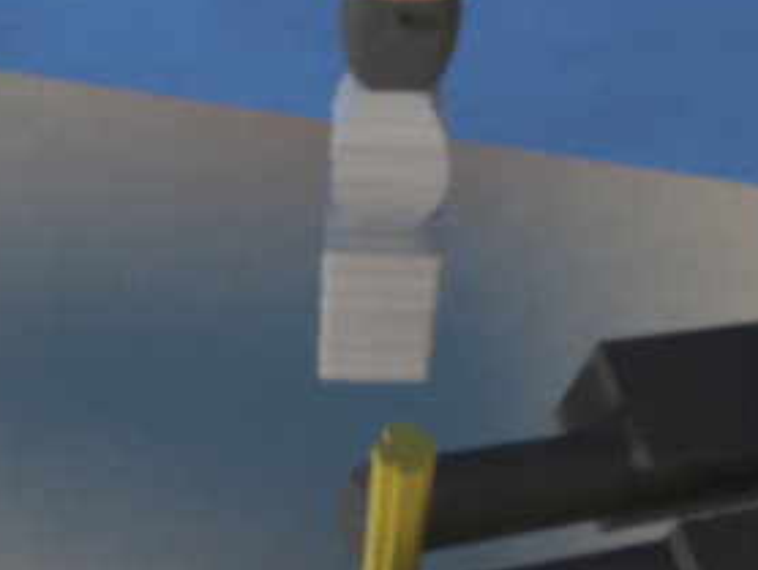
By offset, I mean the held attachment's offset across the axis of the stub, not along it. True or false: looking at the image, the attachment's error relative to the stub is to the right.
False
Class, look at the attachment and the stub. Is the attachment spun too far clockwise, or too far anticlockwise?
clockwise
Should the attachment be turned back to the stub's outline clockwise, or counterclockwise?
counterclockwise
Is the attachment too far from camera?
Yes
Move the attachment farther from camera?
No
